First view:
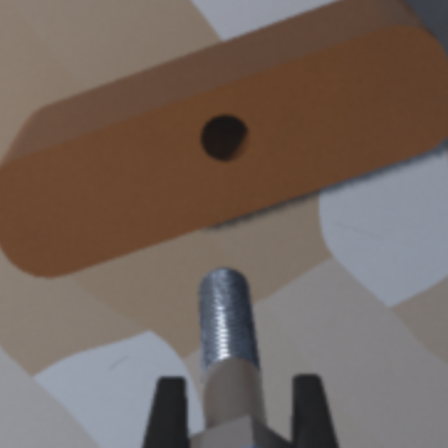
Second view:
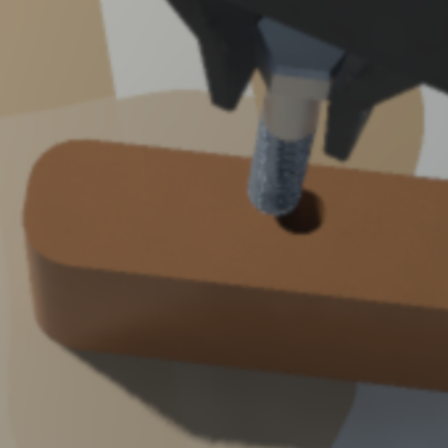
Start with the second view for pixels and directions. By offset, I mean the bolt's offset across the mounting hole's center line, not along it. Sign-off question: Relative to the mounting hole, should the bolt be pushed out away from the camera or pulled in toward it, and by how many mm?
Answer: Out away from the camera, 17 mm
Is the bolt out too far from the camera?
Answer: No
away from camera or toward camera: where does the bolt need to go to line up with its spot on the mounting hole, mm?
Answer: away from camera, 17 mm
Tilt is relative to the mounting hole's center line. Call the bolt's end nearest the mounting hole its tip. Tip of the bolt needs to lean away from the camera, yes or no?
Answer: No
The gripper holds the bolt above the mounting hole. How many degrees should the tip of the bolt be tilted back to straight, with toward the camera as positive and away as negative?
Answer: +4°
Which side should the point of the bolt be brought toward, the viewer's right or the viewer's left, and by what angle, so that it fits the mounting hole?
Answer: The viewer's right, 2°
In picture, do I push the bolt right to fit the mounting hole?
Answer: Yes
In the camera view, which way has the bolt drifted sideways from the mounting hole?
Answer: To the left
